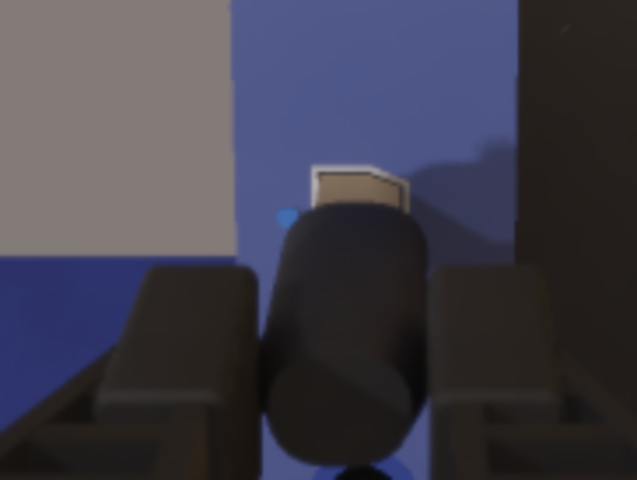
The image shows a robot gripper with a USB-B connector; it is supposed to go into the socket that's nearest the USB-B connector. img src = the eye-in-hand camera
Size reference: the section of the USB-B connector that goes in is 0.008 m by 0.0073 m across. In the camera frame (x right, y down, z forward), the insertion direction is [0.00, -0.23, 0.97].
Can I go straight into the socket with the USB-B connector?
Yes. It's lined up and straight, so guide it straight in.
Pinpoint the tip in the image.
(360, 215)
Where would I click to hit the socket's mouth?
(360, 216)
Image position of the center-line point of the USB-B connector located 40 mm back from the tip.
(341, 389)
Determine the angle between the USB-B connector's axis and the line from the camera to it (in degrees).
18.5°
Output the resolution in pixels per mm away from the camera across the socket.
10.2
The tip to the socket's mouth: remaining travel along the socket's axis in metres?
0.000 m
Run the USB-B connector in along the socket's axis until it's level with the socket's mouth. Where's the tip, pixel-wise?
(360, 214)
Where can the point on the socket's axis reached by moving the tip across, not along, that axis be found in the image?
(360, 216)
